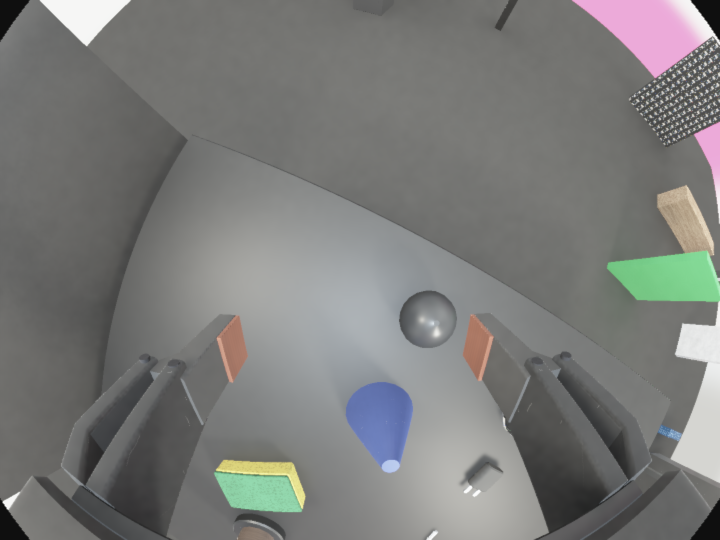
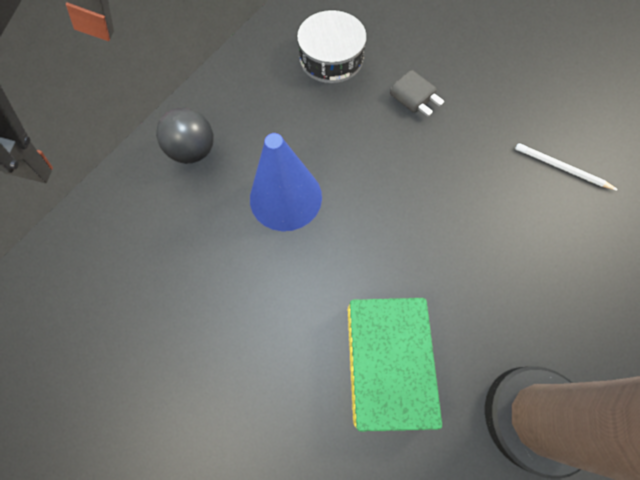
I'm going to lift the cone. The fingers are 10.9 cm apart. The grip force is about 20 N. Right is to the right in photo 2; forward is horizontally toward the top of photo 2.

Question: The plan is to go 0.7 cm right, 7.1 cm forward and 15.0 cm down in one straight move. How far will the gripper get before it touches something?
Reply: All the way
